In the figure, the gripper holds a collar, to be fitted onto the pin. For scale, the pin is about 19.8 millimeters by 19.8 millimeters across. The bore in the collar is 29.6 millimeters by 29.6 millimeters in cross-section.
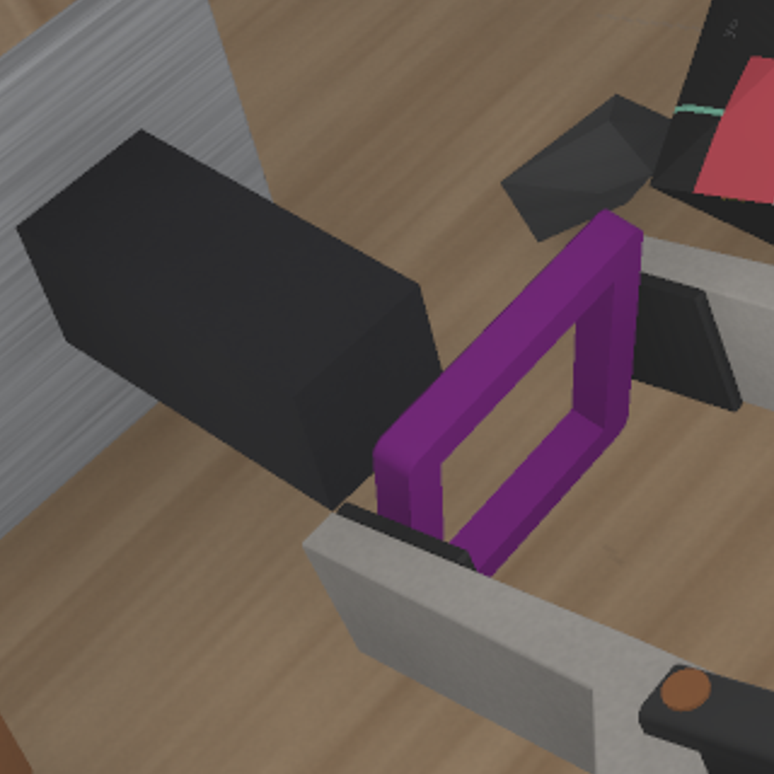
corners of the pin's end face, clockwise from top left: [293, 397], [419, 284], [450, 401], [332, 511]
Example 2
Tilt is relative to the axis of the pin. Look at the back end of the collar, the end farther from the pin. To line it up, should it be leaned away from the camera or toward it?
Toward it
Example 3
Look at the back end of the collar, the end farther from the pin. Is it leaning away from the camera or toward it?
Away
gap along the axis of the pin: 12.4 mm
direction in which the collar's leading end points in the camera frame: [-0.81, -0.51, 0.29]
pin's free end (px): [375, 399]
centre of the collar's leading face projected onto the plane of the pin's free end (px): [413, 375]
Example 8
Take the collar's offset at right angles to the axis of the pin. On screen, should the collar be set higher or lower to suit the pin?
lower
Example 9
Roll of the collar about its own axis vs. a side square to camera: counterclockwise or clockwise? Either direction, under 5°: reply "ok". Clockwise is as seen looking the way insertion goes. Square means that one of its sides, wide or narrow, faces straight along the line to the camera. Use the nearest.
clockwise
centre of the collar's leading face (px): [494, 422]
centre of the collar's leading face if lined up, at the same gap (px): [456, 447]
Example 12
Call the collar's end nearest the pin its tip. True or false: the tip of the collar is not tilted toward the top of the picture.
False
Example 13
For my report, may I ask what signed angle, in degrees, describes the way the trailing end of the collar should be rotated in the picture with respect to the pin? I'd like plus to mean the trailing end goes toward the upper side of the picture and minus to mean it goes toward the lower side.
+3°
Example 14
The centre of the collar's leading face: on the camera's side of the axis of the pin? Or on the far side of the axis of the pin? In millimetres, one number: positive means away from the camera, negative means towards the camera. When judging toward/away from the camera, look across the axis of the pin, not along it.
4.1
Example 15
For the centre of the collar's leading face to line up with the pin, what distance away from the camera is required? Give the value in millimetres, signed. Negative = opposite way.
-4.1
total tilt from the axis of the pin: 12°
